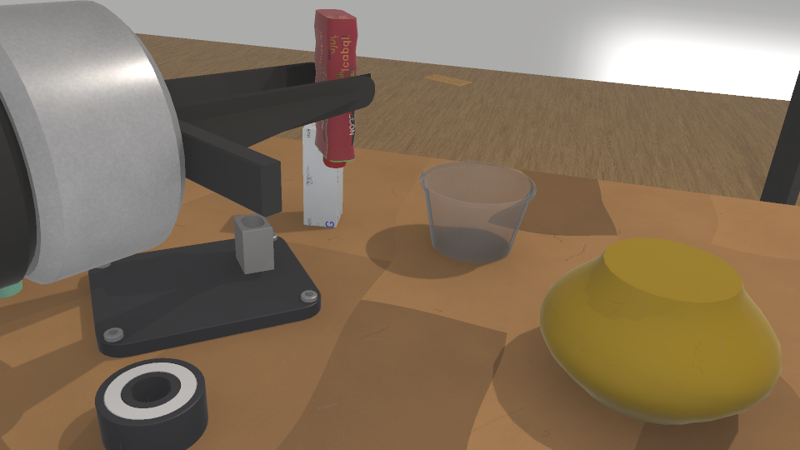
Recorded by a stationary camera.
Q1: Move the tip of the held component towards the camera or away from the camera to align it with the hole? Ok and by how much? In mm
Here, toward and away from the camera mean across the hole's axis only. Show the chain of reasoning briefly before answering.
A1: Leading end at (334,163), hole at (252,221)
Gap along the axis ≈ 22.4 mm
Pushed straight in, it lands at (334,214)
Its miss has a component of 5.4 px away from the camera
Scale that way ≈ 1.05 px/mm
Offset = 5.4 / 1.05 = 5.1 mm
=> Towards, 5.1 mm
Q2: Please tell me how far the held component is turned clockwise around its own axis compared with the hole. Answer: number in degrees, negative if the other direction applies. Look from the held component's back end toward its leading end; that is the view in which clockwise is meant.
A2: 5
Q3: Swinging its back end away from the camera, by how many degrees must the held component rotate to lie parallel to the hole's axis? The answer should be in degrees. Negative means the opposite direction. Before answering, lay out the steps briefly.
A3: If it were straight, the held component would be seen about 70° from end-on
It's seen about 70° from end-on
Its back end leans 70 - 70 = 0°
=> 0
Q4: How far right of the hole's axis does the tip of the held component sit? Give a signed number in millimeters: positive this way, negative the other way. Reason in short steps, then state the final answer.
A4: Leading end at (334,163), hole at (252,221)
Gap along the axis ≈ 22.4 mm
Pushed straight in, it lands at (334,214)
Its miss has a component of 81.3 px right
Scale that way ≈ 2.51 px/mm
Offset = 81.3 / 2.51 = 32.4 mm
=> 32.4
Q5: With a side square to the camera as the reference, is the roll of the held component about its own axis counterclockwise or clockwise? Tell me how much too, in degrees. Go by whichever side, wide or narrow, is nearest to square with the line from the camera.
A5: Counterclockwise, 16°
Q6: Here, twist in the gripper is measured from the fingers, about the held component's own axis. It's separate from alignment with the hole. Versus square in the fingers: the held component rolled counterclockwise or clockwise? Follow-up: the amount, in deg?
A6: Clockwise, 28°
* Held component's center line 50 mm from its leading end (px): (335,34)
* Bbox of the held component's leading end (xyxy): [323, 158, 345, 168]
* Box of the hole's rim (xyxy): [241, 215, 264, 227]
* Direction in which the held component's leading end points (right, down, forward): [-0.05, 0.90, 0.43]
